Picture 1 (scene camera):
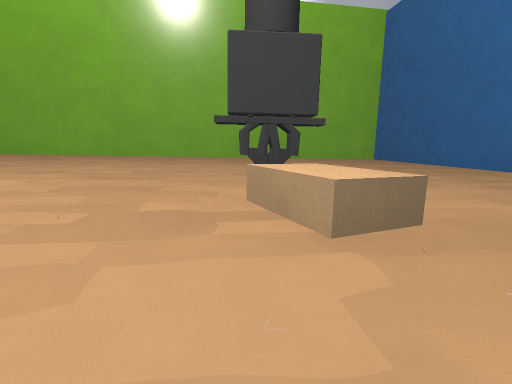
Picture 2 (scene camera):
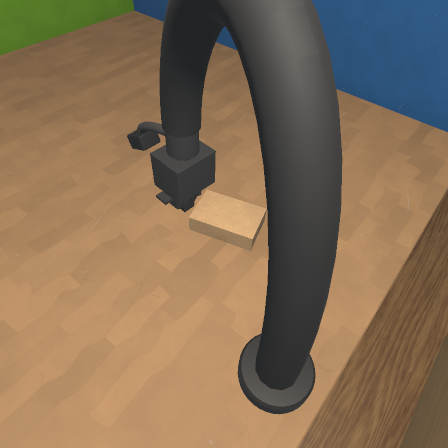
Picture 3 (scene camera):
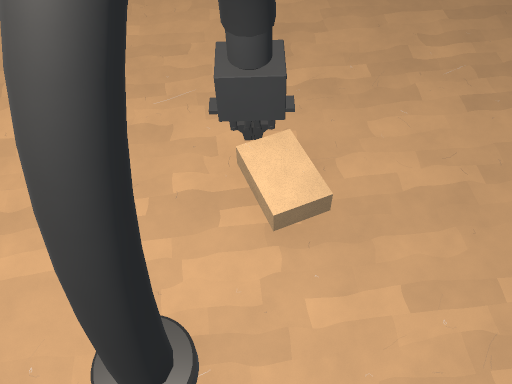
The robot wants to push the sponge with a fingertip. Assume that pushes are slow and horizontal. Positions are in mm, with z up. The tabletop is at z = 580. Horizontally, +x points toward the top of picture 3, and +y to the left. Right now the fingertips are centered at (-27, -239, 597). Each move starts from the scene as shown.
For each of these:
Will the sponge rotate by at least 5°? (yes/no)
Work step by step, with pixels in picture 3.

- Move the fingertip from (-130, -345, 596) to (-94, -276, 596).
Center of mass: (282, 177)
Path: (352, 203) to (286, 178)
The line of the push goes through the center of mass.
The fingertip meets that side 50° from head-on, so it slides along it, and the force ends up left of the center of mass.
That turns it clockwise.
Answer: yes

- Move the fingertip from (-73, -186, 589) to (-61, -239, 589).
Center of mass: (282, 177)
Path: (207, 170) to (253, 161)
Looking along the push, its line passes 36 mm left of the center of mass.
Pushing on the left turns it clockwise.
Answer: yes

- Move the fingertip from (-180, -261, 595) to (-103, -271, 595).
Center of mass: (282, 177)
Path: (274, 245) to (282, 185)
Looking along the push, its line passes 1 mm right of the center of mass.
That leaves almost no lever to turn it.
Answer: no
